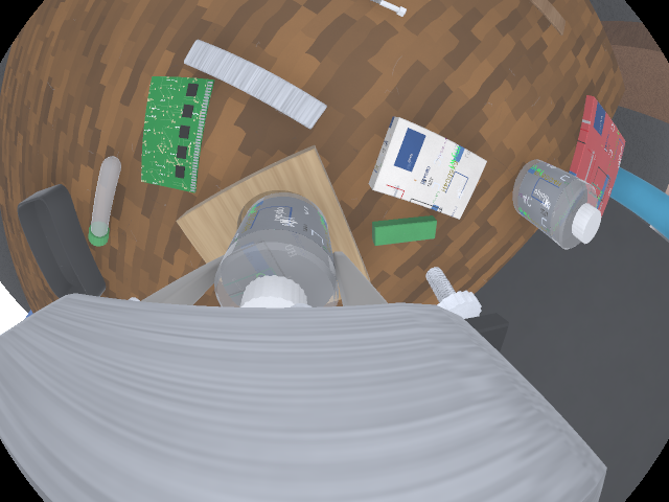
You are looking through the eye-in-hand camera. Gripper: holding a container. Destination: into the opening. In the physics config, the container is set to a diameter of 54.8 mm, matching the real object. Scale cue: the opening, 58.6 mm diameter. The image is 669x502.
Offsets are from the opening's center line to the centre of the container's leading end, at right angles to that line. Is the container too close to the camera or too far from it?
Too close
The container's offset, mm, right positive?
2.8 mm
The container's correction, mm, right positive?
-2.8 mm
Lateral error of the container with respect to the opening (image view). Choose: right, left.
Right
